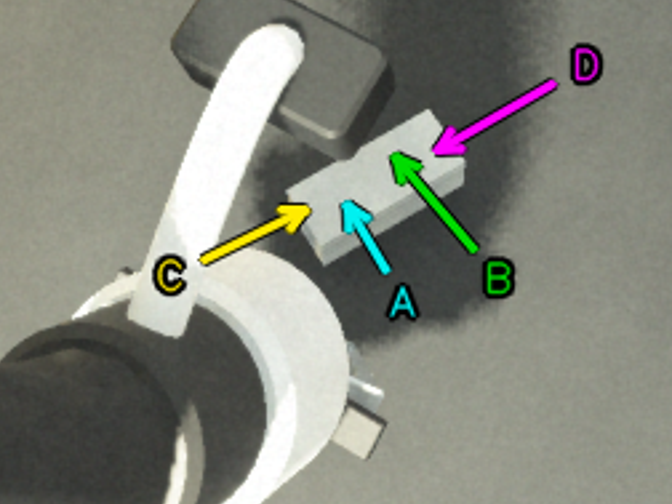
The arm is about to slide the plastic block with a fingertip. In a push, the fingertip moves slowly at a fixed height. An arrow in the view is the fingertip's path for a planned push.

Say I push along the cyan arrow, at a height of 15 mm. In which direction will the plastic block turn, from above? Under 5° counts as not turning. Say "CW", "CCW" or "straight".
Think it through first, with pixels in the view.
The push goes from [385, 269] to [347, 205].
In the view, it goes mostly up.
The center of mass is at [376, 187].
The push's line passes left of the center of mass.
Pushing up, left of the center of mass, turns it clockwise.
Answer: CW
